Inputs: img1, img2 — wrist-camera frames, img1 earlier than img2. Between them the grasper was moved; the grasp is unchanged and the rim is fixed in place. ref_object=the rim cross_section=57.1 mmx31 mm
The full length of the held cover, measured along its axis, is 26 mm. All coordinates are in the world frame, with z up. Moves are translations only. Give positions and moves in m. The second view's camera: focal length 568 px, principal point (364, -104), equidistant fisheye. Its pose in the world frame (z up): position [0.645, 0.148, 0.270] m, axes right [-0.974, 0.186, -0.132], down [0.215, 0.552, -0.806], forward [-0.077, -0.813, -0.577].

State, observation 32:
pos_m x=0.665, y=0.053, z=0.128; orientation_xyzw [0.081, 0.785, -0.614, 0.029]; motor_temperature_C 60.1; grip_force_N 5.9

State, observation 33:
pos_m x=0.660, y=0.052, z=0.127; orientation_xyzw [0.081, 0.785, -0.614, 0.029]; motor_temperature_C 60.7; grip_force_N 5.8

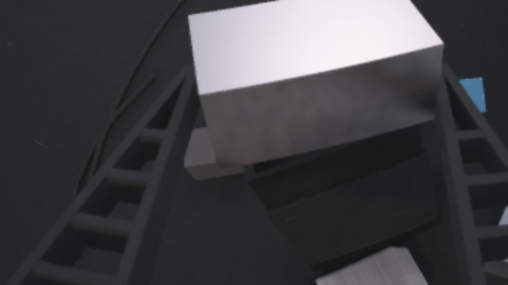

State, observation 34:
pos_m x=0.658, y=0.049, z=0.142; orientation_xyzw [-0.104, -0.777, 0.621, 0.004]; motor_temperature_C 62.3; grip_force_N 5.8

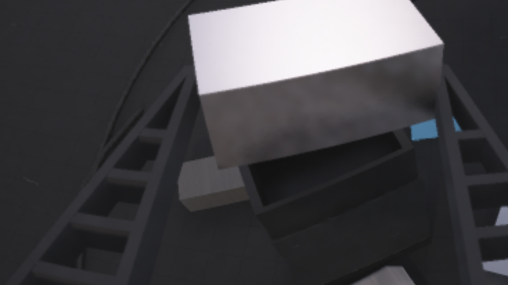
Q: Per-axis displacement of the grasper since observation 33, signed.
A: x=-0.002, y=-0.003, z=0.015

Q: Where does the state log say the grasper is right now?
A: x=0.658, y=0.049, z=0.142
